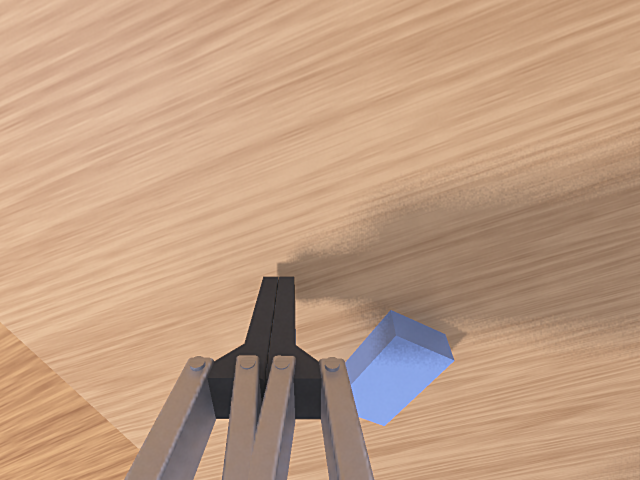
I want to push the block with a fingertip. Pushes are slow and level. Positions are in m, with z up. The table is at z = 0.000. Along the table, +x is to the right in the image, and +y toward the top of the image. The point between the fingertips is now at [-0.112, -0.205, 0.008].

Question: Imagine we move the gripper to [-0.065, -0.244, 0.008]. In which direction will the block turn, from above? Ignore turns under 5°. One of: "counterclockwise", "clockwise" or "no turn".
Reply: clockwise

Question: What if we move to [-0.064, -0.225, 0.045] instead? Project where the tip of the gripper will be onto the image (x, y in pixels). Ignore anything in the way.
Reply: [407, 403]
